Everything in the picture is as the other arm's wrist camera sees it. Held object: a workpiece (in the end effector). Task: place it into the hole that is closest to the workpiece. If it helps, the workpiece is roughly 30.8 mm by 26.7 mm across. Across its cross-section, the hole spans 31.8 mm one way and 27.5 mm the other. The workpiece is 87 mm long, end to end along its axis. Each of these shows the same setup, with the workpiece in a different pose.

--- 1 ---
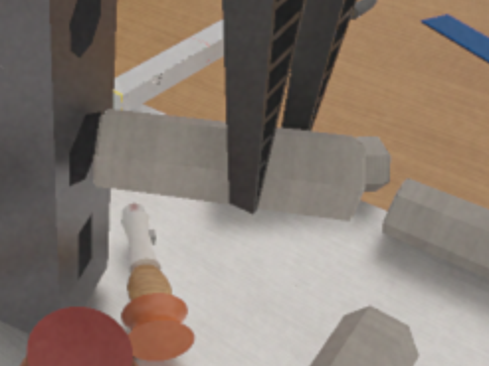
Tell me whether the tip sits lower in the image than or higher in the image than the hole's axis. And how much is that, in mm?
higher, 2.1 mm
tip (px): [99, 146]
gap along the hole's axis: 5.3 mm

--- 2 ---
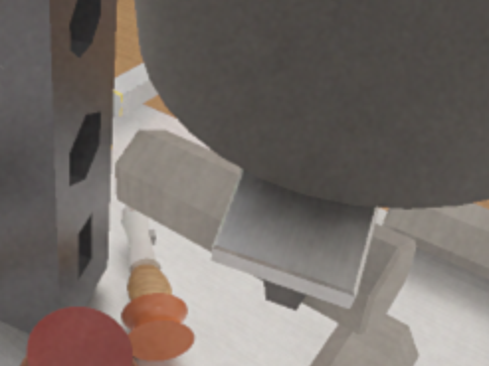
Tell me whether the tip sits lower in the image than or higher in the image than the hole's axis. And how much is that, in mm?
higher, 0.4 mm
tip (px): [137, 162]
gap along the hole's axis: 21.7 mm

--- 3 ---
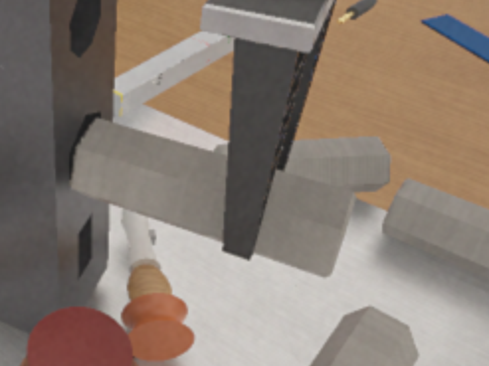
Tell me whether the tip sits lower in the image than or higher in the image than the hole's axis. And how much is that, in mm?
lower, 2.7 mm
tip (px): [87, 156]
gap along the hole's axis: 3.2 mm

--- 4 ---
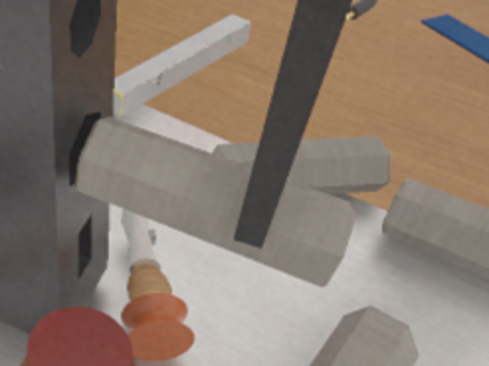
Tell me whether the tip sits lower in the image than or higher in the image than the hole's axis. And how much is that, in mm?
lower, 0.7 mm
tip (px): [90, 151]
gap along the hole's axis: 4.3 mm

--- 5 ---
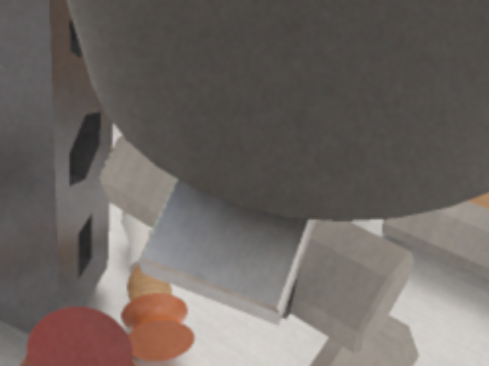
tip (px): [126, 161]
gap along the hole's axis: 20.7 mm
